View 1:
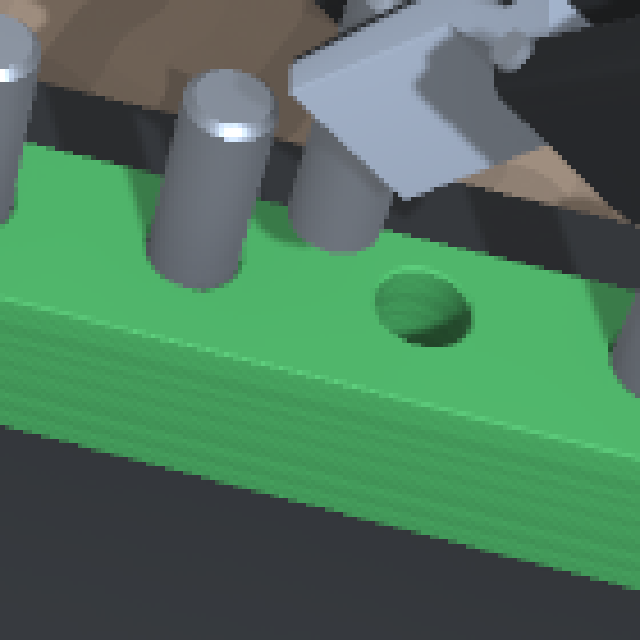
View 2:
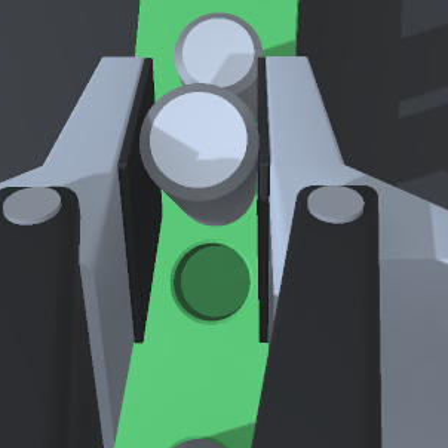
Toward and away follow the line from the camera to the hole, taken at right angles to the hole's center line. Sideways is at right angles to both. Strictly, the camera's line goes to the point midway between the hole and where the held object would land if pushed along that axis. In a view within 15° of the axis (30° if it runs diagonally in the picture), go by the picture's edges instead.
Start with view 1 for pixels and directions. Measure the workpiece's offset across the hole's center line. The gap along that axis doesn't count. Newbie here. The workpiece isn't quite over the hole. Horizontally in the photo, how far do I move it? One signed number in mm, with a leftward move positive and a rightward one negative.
-14.7 mm
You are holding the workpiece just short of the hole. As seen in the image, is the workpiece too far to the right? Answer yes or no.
No
